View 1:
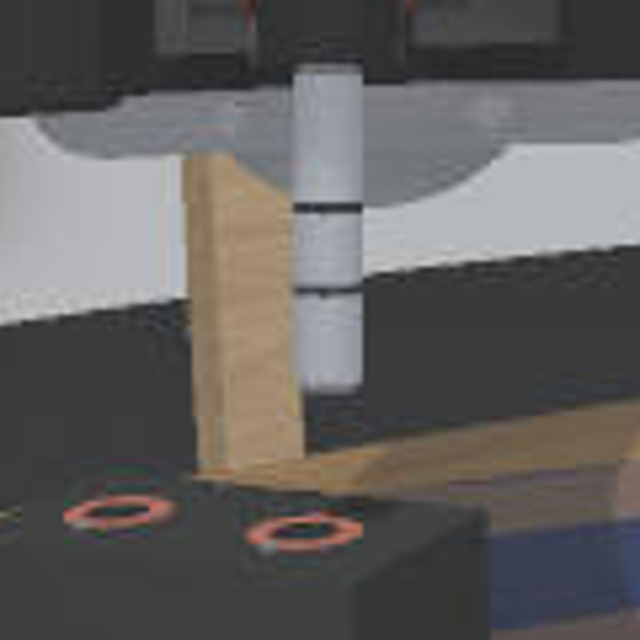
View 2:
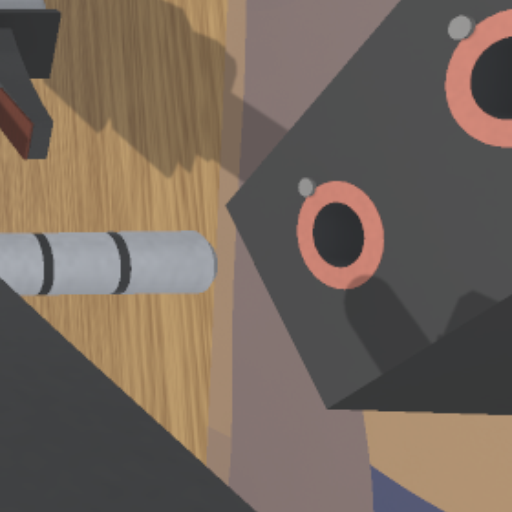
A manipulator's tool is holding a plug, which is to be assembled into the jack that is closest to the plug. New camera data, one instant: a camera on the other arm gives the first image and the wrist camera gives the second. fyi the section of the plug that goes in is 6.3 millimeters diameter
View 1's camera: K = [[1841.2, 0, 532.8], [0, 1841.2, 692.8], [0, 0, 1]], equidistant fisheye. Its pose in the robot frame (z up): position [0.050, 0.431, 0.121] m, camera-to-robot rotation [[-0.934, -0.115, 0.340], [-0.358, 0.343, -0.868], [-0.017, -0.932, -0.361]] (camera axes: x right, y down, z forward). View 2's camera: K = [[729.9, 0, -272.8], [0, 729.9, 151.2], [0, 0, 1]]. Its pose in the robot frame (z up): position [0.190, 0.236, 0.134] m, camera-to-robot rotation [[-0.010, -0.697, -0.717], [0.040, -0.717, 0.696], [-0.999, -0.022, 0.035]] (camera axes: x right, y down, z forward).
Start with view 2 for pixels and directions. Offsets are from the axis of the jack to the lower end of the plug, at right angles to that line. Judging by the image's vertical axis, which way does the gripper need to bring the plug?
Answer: Up

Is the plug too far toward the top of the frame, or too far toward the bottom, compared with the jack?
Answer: Too far toward the bottom

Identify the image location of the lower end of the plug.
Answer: [204, 261]

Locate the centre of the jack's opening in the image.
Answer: [337, 234]

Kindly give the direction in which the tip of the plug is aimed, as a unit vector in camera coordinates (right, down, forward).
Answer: [1.00, -0.02, -0.03]

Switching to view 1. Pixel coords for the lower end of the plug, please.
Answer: [328, 388]

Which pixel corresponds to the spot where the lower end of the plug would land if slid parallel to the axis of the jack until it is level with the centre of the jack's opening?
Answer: [335, 527]

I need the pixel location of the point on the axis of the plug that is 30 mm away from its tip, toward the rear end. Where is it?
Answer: [328, 64]

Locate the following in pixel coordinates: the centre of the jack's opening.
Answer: [305, 532]

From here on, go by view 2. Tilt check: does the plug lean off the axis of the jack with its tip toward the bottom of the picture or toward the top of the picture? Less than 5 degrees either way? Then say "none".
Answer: none

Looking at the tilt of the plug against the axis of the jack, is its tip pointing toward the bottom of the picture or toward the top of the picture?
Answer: up

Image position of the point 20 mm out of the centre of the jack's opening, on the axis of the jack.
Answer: [138, 229]

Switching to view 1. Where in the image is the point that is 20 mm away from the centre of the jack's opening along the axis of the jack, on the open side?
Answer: [294, 321]

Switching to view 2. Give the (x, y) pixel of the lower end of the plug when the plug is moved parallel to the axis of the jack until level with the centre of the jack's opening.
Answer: [338, 265]

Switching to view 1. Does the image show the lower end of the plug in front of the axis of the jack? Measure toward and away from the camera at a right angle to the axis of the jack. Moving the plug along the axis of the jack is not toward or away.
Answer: no

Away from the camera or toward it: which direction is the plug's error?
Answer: Away from the camera.
